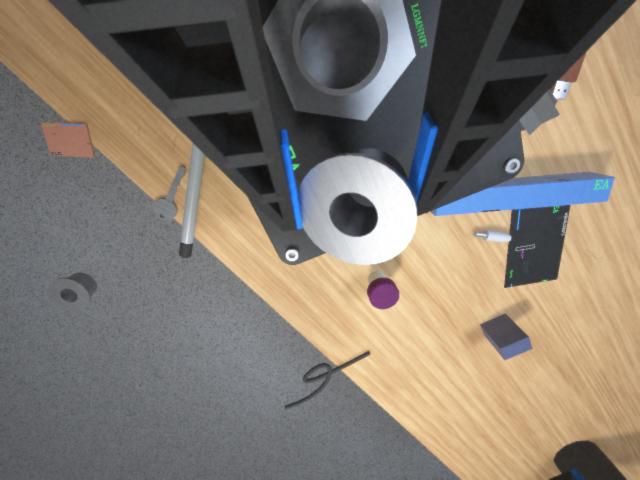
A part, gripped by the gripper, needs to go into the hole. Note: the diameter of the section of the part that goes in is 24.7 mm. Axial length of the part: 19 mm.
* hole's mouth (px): [340, 42]
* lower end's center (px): [368, 187]
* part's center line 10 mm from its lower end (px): [361, 201]
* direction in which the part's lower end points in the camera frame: [0.34, -0.56, 0.76]
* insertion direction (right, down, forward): [-0.06, -0.40, 0.91]
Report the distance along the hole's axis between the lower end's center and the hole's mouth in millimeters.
Can't tell exactly when looking along the axis: about 7 to 20 mm. A side view would help.
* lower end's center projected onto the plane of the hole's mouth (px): [360, 177]
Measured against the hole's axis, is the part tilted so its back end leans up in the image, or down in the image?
down
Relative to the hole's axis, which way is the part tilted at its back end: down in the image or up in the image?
down
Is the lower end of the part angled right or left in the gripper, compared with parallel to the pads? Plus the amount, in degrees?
25° right
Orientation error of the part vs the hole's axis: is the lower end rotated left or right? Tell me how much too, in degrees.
23° right
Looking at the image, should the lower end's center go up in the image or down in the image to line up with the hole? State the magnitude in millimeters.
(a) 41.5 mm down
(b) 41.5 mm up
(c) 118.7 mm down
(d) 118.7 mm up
b
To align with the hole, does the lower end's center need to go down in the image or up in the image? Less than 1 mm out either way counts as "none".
up
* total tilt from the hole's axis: 26°
